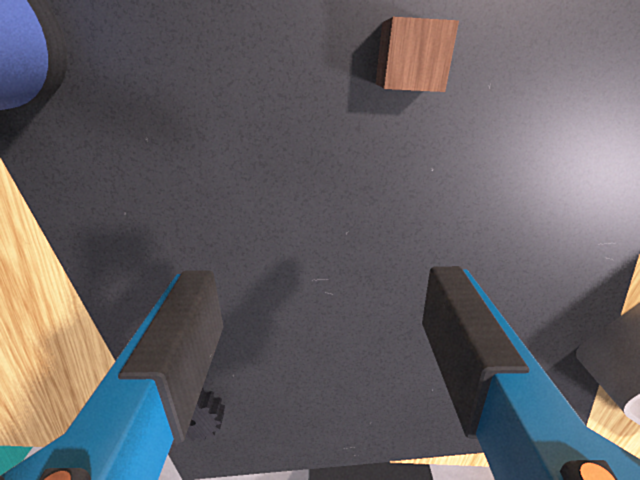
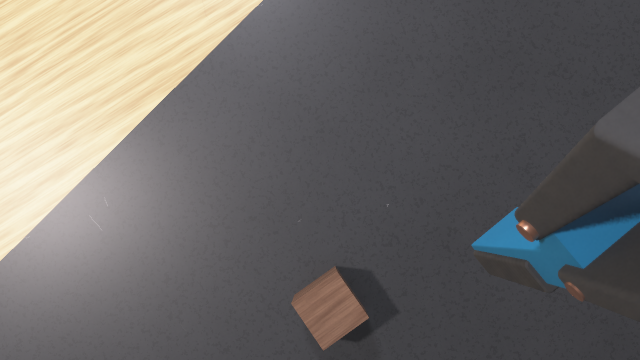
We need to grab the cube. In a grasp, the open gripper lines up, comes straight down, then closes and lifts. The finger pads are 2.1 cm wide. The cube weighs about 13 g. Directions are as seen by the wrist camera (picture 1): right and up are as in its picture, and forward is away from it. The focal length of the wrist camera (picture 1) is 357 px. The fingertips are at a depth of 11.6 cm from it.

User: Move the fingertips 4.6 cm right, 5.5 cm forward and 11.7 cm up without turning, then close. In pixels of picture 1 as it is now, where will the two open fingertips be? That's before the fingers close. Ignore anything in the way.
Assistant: (347, 37) and (487, 35)

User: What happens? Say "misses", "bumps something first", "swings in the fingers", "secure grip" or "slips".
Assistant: secure grip

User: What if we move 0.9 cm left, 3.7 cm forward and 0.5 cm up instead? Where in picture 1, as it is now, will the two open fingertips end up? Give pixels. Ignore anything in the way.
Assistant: (223, 273) and (379, 270)

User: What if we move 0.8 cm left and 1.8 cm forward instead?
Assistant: (211, 292) and (390, 289)
